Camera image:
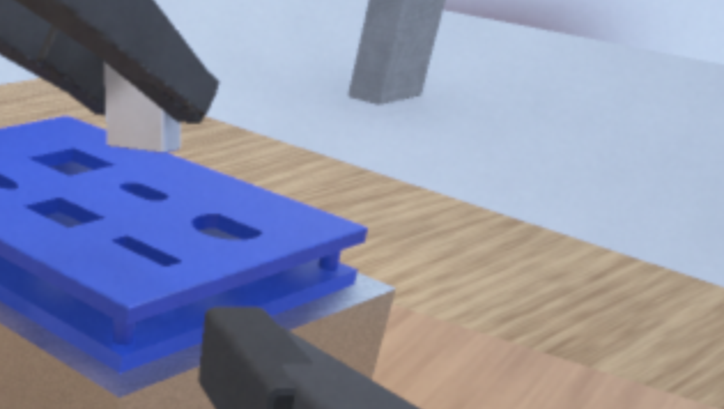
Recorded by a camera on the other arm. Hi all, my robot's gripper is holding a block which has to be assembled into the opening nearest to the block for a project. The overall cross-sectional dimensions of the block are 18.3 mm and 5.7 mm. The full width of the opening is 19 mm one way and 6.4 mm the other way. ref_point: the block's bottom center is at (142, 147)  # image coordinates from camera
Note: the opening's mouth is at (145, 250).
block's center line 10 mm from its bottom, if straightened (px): (148, 104)
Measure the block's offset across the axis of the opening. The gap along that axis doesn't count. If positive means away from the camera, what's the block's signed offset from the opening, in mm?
-4 mm
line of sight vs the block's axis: 79°
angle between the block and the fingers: 54°
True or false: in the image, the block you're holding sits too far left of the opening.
True
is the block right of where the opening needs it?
no
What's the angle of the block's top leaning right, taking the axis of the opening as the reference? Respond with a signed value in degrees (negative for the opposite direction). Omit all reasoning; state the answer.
-8
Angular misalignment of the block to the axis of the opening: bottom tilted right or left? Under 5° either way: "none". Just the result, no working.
right
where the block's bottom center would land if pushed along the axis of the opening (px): (129, 255)
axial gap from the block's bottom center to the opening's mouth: 26 mm
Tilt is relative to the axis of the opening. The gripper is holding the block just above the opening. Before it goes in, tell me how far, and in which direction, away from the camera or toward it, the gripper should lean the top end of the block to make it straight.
7 degrees, toward the camera
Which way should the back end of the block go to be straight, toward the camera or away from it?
Toward the camera, by 7°.
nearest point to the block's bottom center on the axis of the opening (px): (160, 144)
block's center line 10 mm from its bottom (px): (142, 103)
